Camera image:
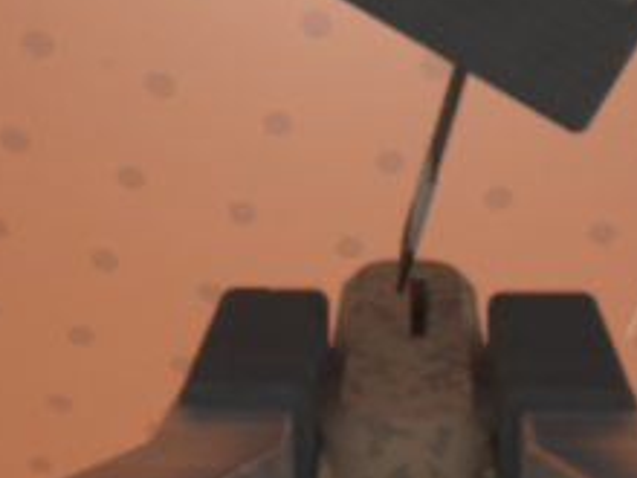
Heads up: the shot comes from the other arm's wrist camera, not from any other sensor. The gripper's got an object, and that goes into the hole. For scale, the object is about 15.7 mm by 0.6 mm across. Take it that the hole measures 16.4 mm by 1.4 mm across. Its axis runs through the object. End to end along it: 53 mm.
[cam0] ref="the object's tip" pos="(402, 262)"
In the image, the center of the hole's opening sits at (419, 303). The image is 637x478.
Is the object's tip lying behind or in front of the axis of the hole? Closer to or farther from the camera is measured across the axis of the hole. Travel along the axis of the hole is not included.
Behind
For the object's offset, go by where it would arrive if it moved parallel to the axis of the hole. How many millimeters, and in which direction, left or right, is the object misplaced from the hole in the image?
1.5 mm, left
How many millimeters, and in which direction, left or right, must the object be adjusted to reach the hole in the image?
1.5 mm, right
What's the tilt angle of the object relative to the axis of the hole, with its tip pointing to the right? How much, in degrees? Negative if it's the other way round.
-15
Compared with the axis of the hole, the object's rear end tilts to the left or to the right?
Right
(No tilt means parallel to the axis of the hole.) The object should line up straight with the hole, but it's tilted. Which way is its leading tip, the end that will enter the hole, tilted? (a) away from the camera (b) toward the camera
a
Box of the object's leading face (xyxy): [395, 233, 408, 295]
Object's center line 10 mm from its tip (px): (433, 158)
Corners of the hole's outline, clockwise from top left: (411, 274), (425, 275), (428, 336), (411, 336)
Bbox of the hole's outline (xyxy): [411, 274, 428, 336]
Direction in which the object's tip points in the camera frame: [-0.27, 0.92, 0.30]
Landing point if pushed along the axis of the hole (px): (402, 298)
